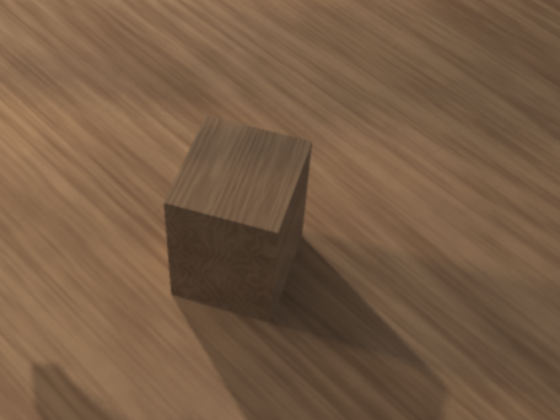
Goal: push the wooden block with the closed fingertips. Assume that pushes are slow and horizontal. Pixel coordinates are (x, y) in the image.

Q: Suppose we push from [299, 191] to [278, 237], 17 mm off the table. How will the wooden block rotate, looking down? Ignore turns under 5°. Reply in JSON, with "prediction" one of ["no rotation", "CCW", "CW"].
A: {"prediction": "CW"}
